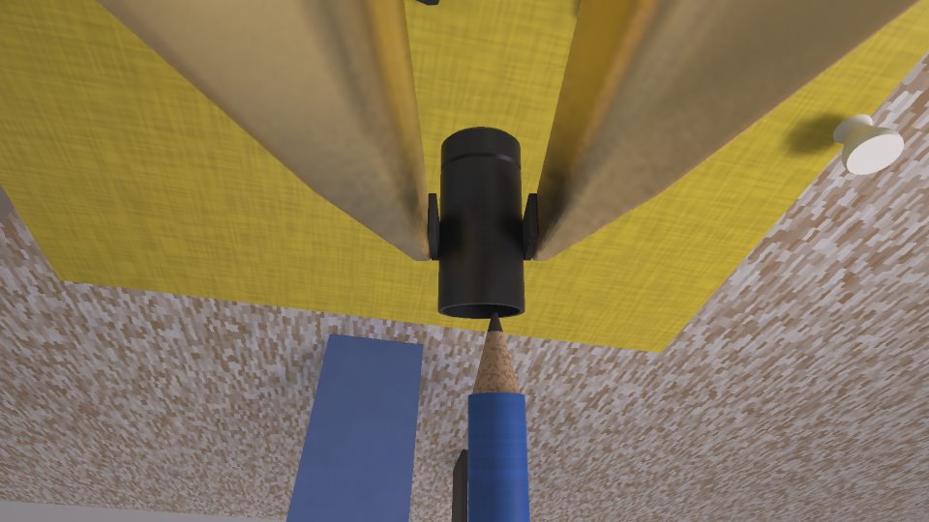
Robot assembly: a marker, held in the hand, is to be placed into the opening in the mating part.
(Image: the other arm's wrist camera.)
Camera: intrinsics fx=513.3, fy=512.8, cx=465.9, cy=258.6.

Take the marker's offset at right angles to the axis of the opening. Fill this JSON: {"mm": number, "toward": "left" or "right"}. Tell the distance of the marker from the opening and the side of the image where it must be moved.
{"mm": 4, "toward": "left"}
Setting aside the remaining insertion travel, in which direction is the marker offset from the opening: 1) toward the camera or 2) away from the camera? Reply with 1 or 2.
1
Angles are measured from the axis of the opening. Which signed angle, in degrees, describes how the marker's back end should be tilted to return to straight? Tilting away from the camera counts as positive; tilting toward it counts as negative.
+5°
